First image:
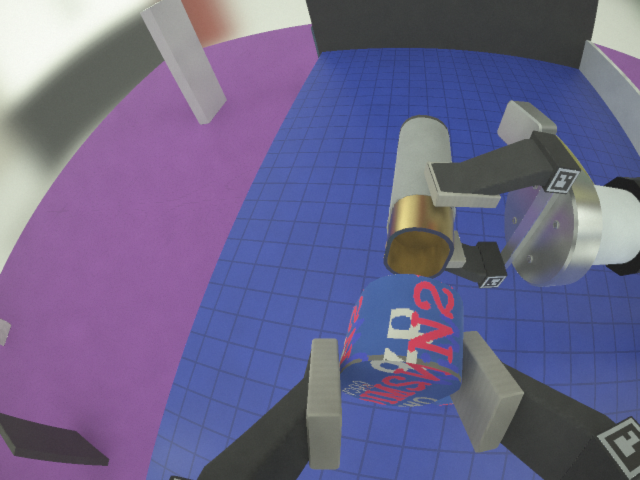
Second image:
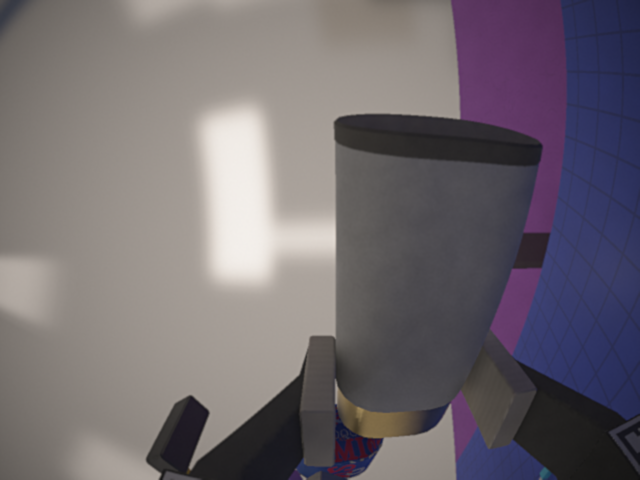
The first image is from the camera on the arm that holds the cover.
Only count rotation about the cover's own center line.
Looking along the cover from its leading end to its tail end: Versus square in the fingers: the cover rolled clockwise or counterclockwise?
counterclockwise
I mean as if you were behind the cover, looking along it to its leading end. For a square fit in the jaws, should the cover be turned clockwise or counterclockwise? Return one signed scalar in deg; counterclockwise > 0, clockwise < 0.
+12
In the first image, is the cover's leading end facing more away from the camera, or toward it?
away
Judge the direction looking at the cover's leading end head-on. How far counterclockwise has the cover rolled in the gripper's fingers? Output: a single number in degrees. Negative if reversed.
+12
